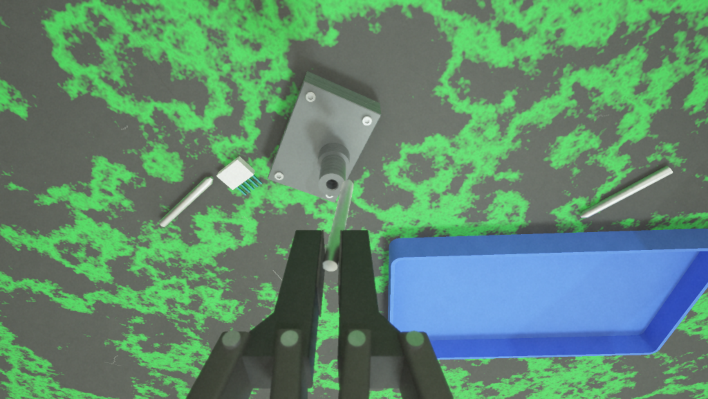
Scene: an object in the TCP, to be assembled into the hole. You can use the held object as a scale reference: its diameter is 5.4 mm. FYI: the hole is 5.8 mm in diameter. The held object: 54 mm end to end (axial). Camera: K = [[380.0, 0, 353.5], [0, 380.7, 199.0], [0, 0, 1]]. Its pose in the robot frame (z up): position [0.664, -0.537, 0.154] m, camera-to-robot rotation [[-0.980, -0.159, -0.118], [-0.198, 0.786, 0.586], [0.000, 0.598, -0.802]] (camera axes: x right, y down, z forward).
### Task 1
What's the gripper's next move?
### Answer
Tilt the object's back end 6° right, pivoting on its tip. Move the object 8.0 mm left and 6.2 mm away from the camera. Then push it straight in.
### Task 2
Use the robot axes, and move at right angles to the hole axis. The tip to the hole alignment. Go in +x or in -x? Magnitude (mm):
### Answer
7.1 mm +x
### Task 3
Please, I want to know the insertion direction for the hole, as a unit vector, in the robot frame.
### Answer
[0.00, 0.00, -1.00]
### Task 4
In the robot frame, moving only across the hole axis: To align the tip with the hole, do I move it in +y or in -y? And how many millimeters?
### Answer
7.2 mm +y
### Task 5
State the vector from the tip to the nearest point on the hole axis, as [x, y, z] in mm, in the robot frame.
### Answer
[7.1, 7.2, 0.0]
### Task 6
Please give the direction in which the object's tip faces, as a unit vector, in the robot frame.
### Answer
[-0.11, -0.02, -0.99]
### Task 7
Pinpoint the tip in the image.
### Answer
(348, 181)
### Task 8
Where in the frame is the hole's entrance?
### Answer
(331, 184)
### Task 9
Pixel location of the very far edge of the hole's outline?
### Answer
(331, 189)
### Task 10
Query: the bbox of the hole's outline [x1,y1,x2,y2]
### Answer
[325, 180, 337, 189]
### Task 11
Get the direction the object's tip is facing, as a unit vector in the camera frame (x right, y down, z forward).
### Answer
[0.11, -0.59, 0.80]
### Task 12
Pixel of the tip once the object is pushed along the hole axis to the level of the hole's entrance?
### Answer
(348, 175)
